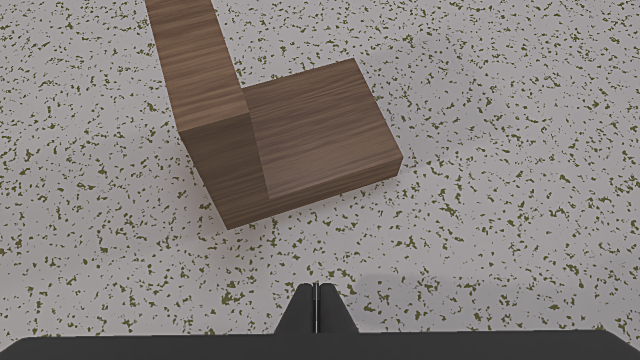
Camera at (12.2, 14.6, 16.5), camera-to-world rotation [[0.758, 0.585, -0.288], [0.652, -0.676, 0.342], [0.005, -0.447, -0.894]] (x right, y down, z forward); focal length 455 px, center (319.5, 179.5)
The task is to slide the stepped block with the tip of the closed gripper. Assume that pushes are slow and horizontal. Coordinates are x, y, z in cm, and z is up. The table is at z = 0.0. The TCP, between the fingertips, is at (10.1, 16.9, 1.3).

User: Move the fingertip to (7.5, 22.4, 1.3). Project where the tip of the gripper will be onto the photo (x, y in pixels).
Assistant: (357, 150)

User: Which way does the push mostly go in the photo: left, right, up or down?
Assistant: up

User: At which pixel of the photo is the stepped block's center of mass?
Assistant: (259, 125)

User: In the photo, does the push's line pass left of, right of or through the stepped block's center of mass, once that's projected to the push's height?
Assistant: Right of it

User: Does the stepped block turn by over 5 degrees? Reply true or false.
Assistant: true

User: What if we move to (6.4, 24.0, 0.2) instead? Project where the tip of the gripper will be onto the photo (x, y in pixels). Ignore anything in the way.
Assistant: (358, 122)

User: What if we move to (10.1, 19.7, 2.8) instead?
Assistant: (371, 228)
